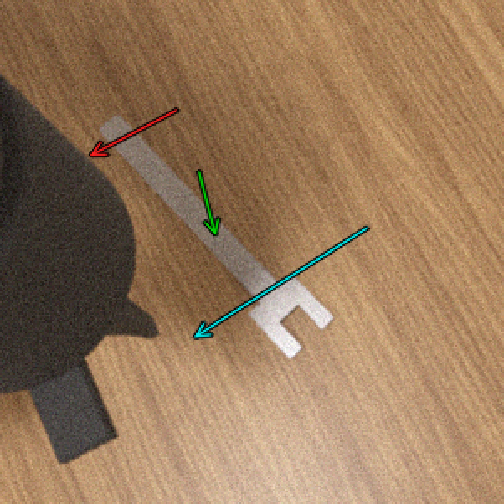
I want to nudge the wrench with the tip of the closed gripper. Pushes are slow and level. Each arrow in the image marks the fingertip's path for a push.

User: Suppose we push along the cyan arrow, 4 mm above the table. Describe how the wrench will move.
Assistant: It slides, and turns clockwise by about 35° (seen from above).

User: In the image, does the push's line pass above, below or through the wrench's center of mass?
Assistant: Below it

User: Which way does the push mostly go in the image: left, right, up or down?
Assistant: left
